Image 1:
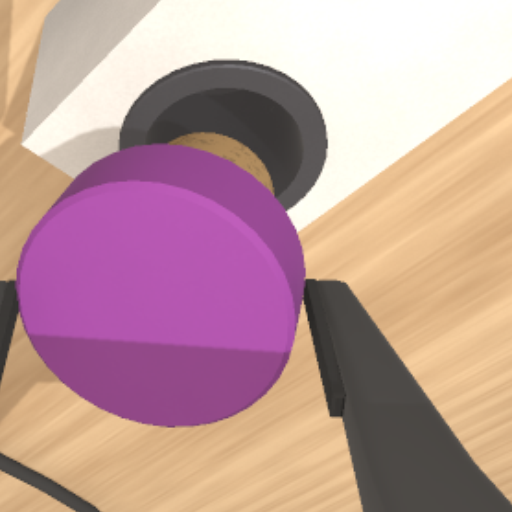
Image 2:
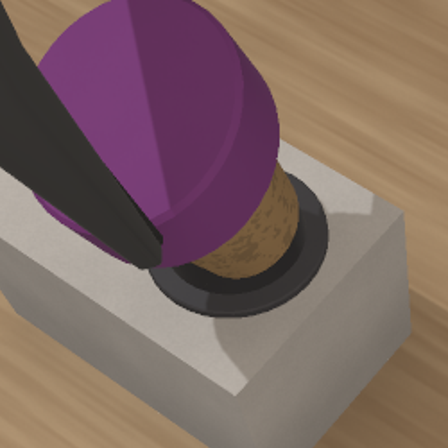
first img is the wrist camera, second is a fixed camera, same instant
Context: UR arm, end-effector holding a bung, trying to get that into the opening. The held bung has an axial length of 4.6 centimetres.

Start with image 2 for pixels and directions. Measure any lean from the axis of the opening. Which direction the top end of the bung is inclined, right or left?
It is inclined to the left.
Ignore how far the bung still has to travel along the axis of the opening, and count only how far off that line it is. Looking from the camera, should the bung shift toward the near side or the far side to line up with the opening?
Far side
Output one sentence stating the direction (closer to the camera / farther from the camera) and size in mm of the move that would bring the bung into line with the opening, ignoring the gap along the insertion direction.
Move it 4 mm farther from the camera.
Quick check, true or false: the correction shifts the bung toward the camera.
False
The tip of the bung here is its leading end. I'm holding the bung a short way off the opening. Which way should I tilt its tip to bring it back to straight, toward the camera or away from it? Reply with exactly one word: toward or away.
toward
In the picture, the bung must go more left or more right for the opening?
More left
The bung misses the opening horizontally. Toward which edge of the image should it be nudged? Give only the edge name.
left
